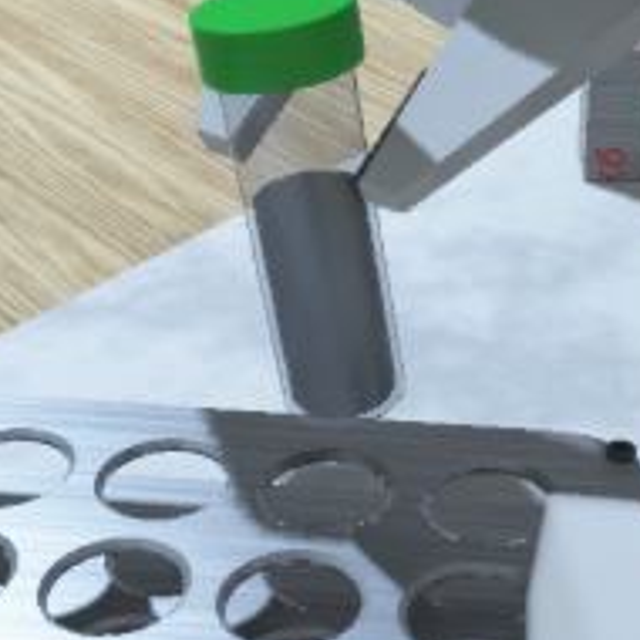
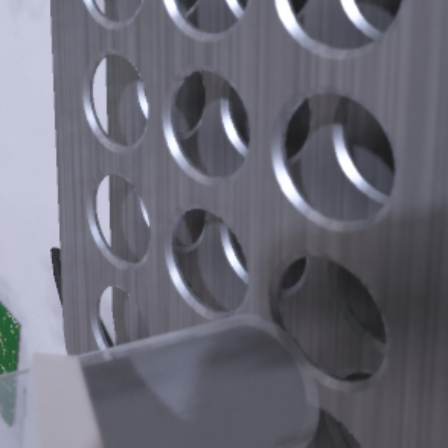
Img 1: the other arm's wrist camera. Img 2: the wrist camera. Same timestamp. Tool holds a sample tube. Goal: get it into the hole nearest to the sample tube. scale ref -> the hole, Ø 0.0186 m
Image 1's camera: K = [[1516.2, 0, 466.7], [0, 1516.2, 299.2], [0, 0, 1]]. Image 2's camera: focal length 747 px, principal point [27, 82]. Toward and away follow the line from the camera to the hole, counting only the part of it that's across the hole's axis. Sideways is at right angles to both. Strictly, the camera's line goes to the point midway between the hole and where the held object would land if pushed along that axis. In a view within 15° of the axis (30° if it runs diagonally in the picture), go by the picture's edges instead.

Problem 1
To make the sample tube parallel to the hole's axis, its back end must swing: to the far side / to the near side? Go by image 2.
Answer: far side
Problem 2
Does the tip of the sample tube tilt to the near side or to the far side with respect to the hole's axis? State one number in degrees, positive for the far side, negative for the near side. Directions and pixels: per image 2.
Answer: 5
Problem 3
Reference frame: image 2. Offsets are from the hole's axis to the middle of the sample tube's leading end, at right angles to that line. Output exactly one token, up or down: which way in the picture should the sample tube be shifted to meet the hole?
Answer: up
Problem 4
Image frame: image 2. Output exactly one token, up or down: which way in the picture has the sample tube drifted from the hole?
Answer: down
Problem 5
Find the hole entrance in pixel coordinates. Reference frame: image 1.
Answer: [326, 488]
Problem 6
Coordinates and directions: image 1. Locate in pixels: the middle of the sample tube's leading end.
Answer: [346, 397]
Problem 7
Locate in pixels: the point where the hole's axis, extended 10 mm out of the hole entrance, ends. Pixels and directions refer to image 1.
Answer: [323, 433]
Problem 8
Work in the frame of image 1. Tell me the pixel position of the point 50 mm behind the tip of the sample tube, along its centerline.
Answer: [285, 76]
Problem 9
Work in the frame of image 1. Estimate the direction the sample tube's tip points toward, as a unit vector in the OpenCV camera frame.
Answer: [0.12, 0.87, 0.48]
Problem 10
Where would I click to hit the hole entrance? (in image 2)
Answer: [324, 320]
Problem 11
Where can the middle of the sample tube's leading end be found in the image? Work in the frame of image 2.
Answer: [267, 381]
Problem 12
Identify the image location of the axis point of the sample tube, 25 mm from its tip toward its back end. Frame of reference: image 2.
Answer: [123, 428]
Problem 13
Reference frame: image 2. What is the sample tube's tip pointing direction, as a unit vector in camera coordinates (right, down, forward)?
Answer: [0.85, -0.01, 0.53]
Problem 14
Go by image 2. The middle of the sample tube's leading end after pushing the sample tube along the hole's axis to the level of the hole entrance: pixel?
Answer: [338, 346]
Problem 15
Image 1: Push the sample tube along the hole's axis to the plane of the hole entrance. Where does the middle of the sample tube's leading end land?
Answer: [349, 480]
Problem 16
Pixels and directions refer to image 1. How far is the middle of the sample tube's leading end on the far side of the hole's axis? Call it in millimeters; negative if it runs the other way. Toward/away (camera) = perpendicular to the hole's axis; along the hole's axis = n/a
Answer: 1.8
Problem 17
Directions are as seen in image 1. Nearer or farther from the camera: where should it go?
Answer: nearer
